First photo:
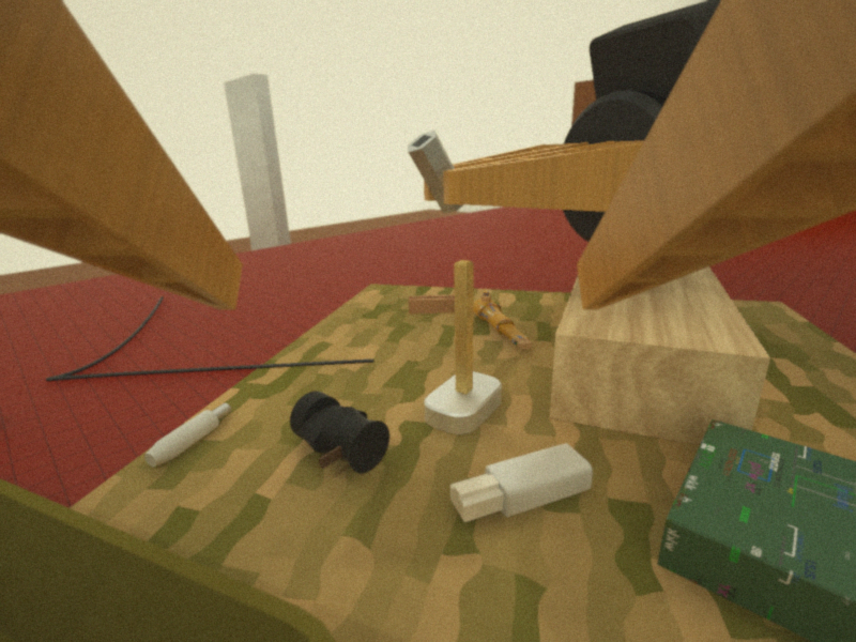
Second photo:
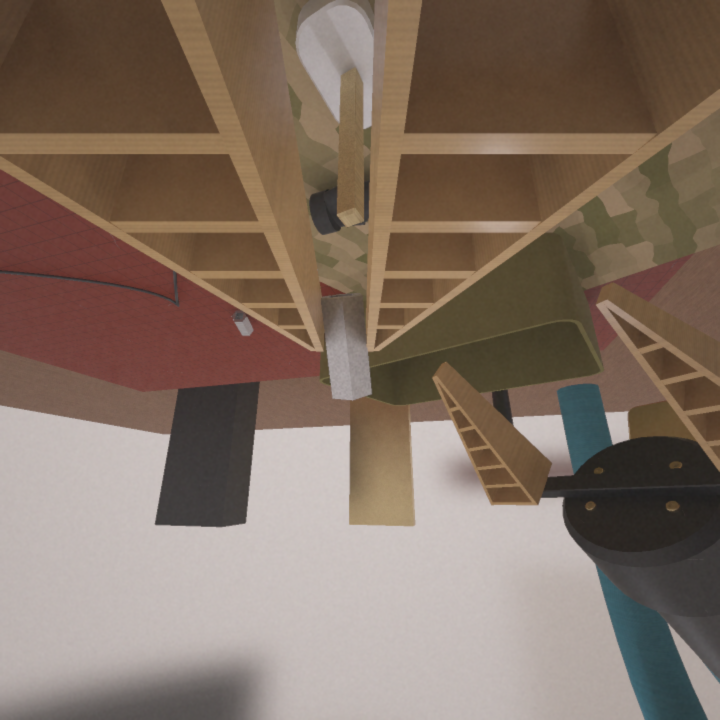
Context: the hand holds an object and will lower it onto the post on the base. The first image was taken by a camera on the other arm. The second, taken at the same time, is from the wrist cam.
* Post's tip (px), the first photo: [463, 261]
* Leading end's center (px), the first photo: [455, 203]
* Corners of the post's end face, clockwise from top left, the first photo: [455, 262], [461, 259], [472, 261], [466, 263]
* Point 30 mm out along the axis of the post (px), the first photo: [463, 189]
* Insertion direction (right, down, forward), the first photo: [0.03, 0.94, 0.35]
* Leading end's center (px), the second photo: [341, 295]
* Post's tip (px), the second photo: [350, 220]
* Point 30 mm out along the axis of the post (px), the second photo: [349, 308]
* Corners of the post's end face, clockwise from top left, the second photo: [338, 217], [354, 211], [362, 222], [347, 228]
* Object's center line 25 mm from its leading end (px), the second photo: [350, 378]
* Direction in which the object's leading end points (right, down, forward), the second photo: [-0.09, -0.96, -0.25]
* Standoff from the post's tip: 24.5 mm
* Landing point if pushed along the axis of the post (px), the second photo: [342, 225]
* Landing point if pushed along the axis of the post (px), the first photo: [456, 261]
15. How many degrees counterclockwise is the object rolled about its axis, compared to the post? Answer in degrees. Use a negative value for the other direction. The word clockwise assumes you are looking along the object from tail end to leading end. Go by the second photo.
-30
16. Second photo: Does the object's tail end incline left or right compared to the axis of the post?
Right
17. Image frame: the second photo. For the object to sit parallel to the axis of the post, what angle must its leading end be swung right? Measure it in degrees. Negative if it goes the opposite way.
7
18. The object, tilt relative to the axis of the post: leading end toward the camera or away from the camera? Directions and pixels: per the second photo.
Toward
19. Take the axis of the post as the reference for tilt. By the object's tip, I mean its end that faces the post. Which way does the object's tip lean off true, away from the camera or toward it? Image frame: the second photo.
Toward
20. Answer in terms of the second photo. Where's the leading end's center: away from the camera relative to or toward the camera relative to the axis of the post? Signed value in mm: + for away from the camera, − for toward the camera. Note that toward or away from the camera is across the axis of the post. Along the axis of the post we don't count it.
2.5
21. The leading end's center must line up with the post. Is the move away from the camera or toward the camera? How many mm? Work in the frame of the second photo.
Toward, 2.5 mm
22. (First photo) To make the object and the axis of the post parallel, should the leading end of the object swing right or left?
Left
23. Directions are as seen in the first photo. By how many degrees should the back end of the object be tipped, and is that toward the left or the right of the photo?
25°, toward the right.
